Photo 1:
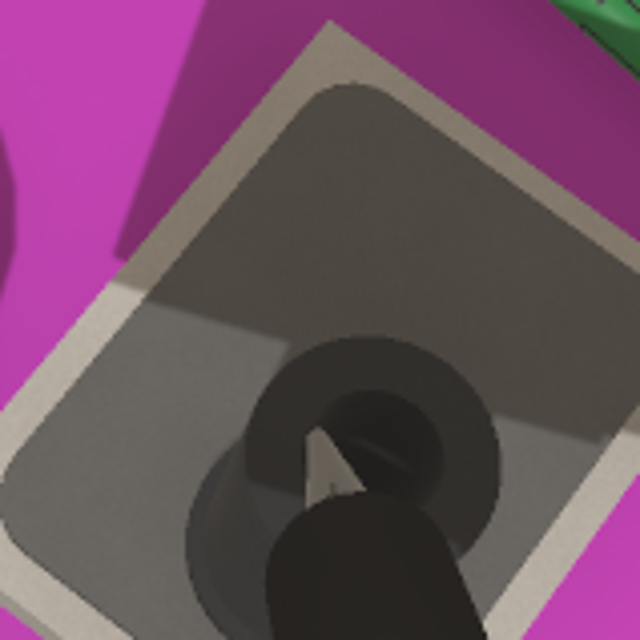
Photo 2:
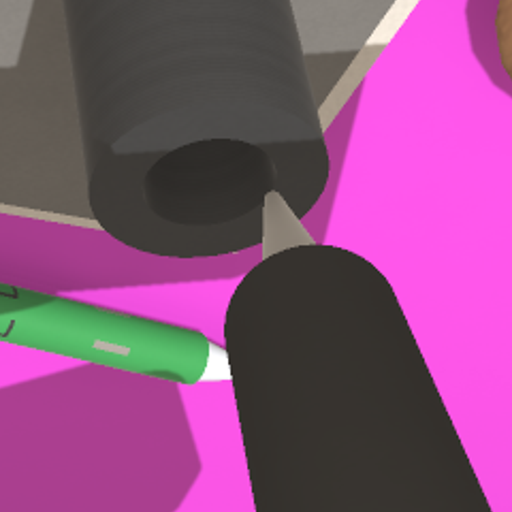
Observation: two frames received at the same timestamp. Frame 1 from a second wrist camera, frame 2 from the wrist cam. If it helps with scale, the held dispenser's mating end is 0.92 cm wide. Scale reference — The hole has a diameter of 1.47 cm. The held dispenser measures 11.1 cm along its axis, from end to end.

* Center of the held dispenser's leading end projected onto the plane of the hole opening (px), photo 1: (312, 446)
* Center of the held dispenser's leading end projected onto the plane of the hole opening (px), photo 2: (267, 175)
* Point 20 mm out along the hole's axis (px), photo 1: (414, 402)
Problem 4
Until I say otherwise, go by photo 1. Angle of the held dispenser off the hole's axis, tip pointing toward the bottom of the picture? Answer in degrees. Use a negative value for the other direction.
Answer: -33.9
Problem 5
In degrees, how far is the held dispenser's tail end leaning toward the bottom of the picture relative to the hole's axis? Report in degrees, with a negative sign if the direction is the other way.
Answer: 33.9
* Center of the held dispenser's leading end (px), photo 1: (317, 437)
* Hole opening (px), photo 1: (373, 458)
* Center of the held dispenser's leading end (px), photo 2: (272, 199)
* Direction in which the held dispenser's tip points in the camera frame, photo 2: [-0.01, -0.28, 0.96]
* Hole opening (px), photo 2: (209, 183)
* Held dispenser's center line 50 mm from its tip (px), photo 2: (328, 379)
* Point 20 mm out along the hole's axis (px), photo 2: (237, 333)
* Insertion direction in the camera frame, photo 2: [-0.11, -0.76, 0.64]
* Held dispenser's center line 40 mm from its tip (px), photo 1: (362, 588)
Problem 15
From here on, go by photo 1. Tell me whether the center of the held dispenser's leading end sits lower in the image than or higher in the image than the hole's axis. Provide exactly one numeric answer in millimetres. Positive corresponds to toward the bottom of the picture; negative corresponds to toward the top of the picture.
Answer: -1
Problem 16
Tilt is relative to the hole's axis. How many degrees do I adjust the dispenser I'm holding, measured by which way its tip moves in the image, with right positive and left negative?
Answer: -3.3°
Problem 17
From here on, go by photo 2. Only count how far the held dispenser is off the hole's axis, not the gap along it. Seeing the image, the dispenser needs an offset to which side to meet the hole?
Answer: The left
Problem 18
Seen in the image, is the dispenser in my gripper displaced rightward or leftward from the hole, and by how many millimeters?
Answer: Rightward, 6 mm
